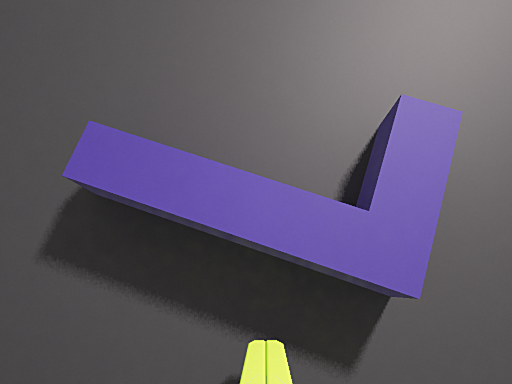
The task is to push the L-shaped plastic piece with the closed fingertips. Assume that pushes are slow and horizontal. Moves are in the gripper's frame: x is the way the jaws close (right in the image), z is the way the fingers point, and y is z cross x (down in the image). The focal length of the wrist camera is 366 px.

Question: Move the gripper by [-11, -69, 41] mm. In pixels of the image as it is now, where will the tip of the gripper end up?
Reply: [234, 110]

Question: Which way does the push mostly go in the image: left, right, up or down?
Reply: up

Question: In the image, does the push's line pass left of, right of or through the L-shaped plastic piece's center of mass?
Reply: Left of it

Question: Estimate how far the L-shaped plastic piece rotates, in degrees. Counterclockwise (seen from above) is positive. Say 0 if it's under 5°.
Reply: -38
